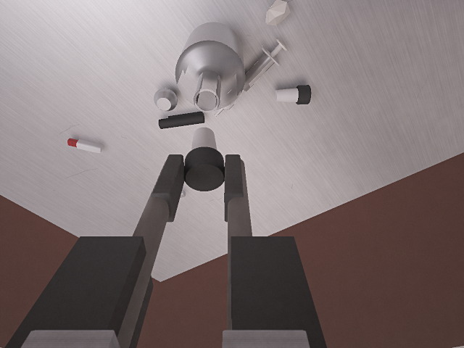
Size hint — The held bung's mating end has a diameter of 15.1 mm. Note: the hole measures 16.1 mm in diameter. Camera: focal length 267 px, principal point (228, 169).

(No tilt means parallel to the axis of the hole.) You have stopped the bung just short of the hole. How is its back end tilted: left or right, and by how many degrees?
Right, 5.3°
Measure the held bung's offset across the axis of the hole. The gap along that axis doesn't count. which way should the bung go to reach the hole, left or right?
left
